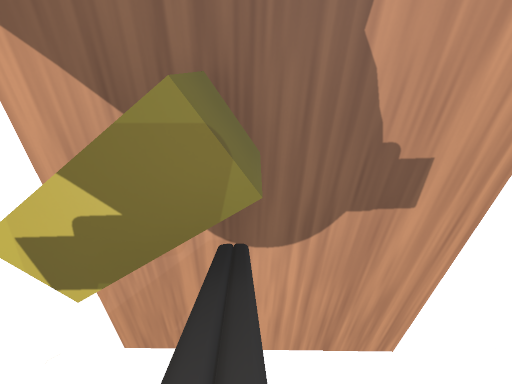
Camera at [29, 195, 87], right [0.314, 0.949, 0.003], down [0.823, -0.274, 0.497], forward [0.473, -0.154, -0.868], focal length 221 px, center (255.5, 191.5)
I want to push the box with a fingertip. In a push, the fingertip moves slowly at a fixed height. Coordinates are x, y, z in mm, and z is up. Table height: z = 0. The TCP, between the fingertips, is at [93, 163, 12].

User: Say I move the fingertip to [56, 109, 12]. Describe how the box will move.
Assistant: It slides, and turns clockwise by about 30° (seen from above).

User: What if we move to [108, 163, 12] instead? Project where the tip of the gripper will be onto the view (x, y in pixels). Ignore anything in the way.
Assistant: [244, 268]
